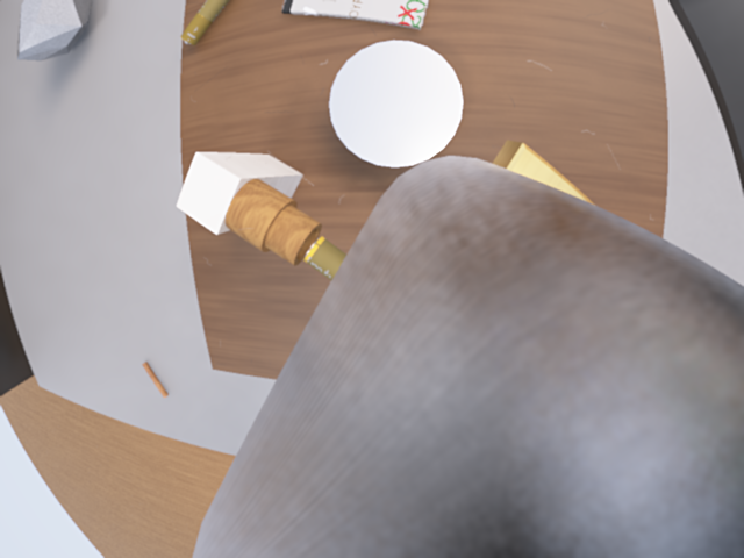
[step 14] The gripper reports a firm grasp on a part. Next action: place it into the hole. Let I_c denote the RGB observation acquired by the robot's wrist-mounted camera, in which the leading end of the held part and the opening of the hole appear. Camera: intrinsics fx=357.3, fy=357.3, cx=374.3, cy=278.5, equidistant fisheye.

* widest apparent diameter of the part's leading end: 29 px
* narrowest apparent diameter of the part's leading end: 2 px
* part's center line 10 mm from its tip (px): (335, 264)
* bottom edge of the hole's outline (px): (298, 260)
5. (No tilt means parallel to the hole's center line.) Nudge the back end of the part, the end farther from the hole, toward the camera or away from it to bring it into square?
Toward the camera
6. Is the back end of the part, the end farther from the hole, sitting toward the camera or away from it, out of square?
Away from it
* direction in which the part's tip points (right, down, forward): [-0.80, -0.59, -0.12]
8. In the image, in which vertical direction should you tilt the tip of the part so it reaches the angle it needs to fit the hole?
Down
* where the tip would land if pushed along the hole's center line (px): (308, 245)
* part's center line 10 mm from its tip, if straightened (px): (336, 263)
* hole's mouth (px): (308, 244)
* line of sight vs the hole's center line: 78 deg
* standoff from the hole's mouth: 2 mm
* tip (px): (312, 247)
